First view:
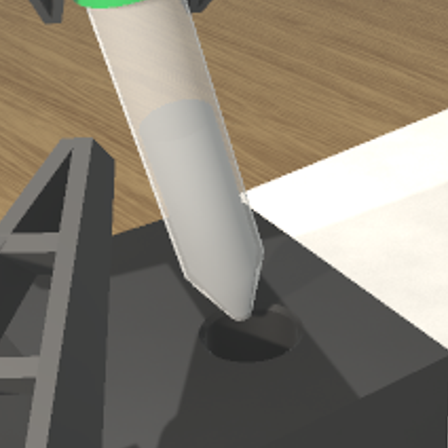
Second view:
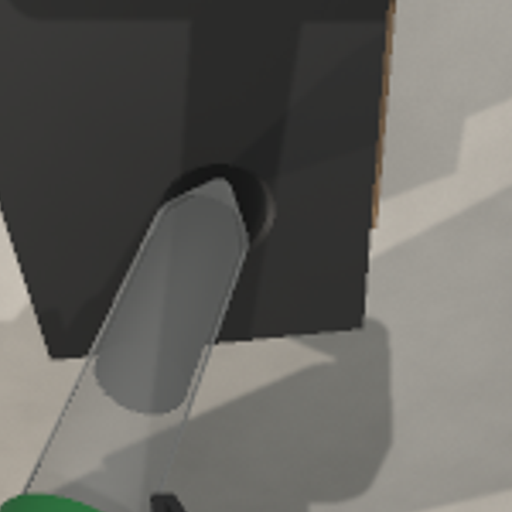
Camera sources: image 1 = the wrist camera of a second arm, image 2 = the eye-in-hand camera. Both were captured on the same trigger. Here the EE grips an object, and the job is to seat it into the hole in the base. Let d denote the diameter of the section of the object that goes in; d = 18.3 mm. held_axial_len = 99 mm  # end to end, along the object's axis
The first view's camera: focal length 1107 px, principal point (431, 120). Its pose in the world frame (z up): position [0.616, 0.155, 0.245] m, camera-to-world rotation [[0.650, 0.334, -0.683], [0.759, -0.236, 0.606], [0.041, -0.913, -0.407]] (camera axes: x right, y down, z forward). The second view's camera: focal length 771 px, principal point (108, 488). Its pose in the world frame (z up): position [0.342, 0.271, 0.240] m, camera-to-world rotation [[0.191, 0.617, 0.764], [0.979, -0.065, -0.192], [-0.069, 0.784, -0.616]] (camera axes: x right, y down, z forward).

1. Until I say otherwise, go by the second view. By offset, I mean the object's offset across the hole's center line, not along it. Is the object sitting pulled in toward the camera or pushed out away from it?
Pulled in toward the camera, 6 mm.

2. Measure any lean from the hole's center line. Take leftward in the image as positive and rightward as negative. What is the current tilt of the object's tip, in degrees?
-14.6°

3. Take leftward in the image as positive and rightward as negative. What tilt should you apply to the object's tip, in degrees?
14.6°
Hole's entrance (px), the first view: (251, 330)
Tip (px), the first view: (241, 313)
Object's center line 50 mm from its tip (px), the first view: (182, 138)
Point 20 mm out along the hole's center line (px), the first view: (249, 255)
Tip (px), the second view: (219, 189)
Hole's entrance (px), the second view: (216, 215)
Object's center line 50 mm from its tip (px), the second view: (148, 360)
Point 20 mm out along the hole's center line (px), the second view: (217, 275)
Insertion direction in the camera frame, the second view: [0.07, -0.78, 0.62]
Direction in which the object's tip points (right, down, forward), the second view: [0.31, -0.77, 0.55]
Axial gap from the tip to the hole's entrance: 1 mm
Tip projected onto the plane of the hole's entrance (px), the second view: (219, 187)
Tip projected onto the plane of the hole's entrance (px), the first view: (241, 316)

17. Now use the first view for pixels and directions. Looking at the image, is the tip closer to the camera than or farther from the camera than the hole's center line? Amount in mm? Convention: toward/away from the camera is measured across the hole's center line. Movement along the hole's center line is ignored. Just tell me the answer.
Farther, 6 mm

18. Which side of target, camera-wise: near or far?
Far.
